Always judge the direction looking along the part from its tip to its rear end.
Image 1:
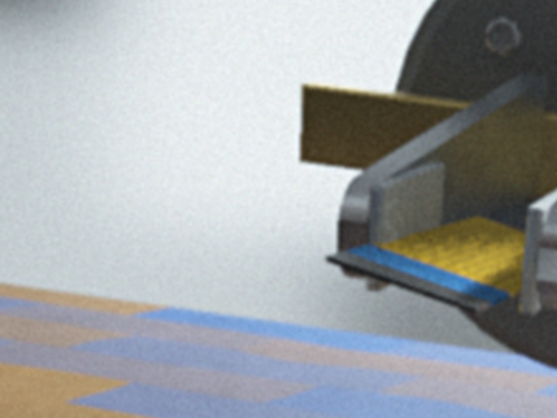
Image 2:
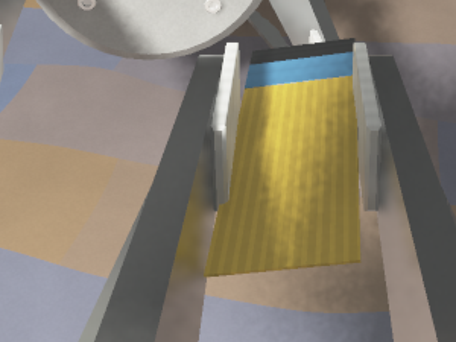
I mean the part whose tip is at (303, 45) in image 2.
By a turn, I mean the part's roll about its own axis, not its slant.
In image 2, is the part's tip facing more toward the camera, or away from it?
away
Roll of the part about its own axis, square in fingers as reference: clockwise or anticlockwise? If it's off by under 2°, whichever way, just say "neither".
clockwise
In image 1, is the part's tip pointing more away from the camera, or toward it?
toward
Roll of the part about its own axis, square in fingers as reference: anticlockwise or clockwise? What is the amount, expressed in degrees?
clockwise, 10°
